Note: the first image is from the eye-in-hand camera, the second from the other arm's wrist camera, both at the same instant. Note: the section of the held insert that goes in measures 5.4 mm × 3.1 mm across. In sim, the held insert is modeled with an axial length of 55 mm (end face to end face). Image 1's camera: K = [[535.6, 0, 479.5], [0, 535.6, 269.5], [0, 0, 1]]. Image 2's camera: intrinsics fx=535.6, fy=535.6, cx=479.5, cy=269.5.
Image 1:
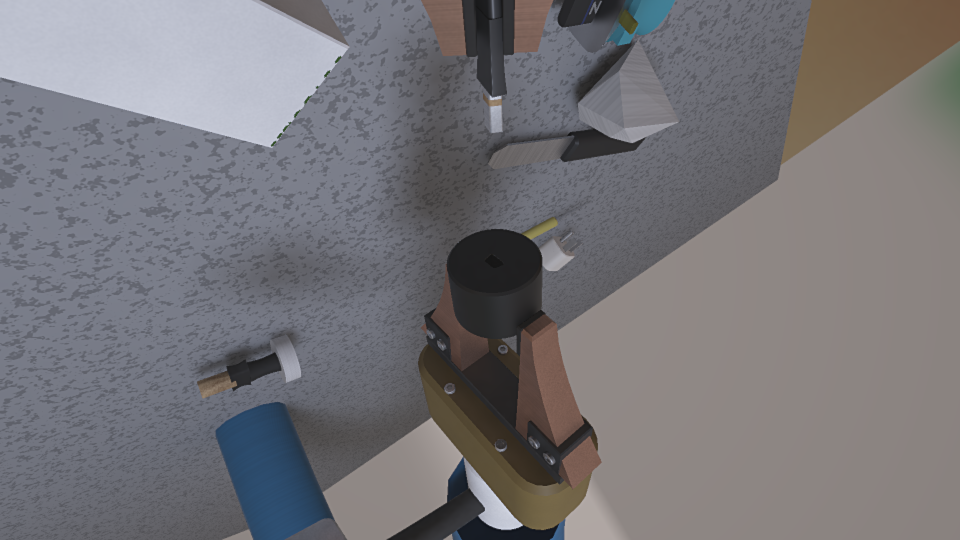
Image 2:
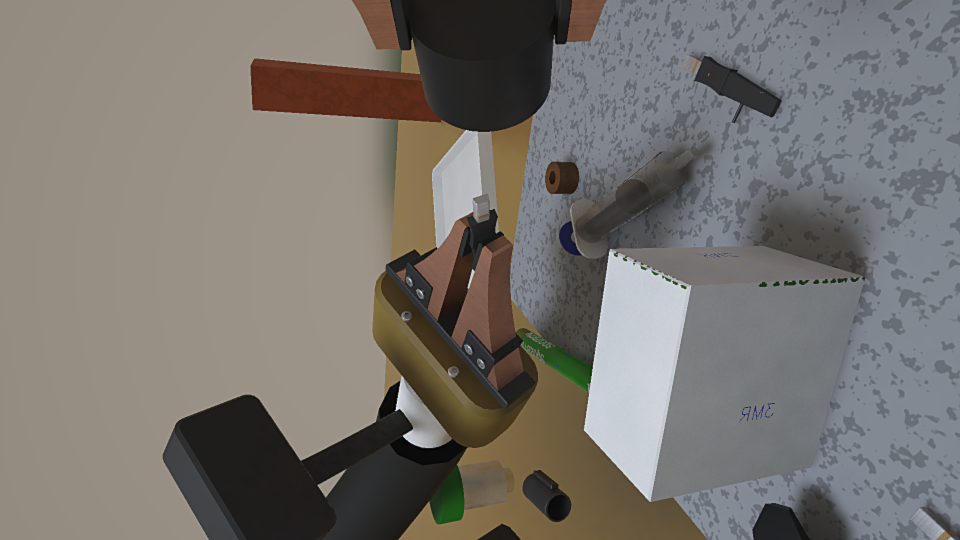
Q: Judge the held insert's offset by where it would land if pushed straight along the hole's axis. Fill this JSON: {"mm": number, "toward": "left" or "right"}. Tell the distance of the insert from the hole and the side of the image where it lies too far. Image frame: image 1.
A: {"mm": 2, "toward": "right"}
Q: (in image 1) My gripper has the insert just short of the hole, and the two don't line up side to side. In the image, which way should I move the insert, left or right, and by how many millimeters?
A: Left, 2 mm
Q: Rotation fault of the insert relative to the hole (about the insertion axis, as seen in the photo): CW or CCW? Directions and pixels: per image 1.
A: CW
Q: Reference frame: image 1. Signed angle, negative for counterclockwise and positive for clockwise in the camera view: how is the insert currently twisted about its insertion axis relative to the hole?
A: 18°
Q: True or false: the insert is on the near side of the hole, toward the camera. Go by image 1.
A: True
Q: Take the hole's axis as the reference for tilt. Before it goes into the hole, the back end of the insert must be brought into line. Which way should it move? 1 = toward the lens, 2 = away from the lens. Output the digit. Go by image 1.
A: 2
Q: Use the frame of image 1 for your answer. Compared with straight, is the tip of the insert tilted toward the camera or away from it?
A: The tip is tilted 2° away from the camera.
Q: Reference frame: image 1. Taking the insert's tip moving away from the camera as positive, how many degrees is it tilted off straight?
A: 2°
